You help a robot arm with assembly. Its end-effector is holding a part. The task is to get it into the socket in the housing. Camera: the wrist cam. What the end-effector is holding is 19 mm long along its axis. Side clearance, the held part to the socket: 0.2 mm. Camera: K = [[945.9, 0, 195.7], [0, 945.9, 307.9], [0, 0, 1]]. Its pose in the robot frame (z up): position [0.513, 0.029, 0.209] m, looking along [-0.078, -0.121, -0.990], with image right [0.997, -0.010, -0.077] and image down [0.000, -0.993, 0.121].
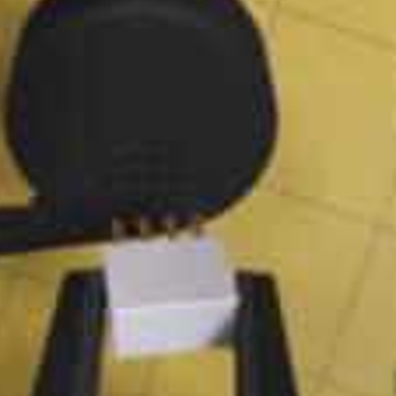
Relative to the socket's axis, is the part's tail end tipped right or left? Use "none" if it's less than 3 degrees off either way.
Right
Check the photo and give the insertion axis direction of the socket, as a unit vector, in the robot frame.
[-0.10, 0.60, -0.80]
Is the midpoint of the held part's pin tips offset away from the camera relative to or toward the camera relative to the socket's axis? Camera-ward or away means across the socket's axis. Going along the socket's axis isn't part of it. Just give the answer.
Toward
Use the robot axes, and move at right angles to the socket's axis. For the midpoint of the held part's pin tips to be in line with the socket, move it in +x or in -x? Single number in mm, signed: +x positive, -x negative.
-2.2
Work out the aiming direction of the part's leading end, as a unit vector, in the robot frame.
[-0.20, 0.59, -0.78]
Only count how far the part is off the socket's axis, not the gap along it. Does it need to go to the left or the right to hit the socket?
left
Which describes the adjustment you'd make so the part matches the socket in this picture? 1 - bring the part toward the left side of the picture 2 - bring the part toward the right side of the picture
1
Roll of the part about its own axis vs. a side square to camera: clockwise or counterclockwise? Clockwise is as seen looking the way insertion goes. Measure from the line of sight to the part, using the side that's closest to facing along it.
Clockwise
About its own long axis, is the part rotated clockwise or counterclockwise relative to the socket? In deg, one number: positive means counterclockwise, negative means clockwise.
0
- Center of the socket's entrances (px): [143, 170]
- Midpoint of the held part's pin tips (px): [156, 231]
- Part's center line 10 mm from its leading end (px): [165, 280]
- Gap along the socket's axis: 21.9 mm
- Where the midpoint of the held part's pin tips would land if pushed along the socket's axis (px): [154, 139]
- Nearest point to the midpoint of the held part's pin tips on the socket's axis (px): [143, 263]
